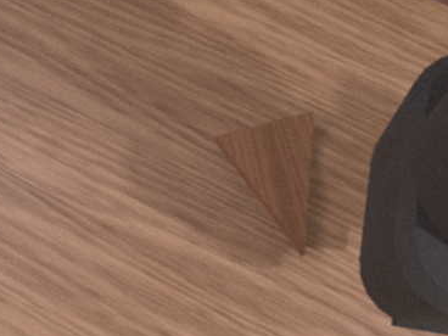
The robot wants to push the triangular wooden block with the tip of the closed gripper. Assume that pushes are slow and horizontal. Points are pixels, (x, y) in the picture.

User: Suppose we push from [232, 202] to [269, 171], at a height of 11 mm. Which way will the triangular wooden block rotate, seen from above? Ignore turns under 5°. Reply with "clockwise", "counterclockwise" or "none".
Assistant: none
